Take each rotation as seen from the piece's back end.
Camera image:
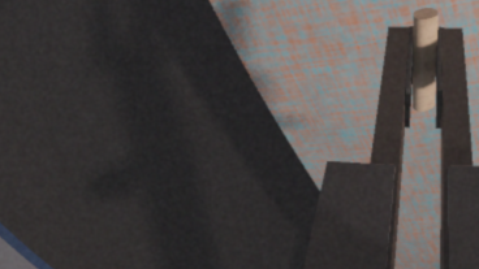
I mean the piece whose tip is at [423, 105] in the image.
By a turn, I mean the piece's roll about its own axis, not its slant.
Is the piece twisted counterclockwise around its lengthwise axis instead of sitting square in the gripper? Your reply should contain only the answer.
yes
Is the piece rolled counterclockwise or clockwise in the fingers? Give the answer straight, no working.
counterclockwise
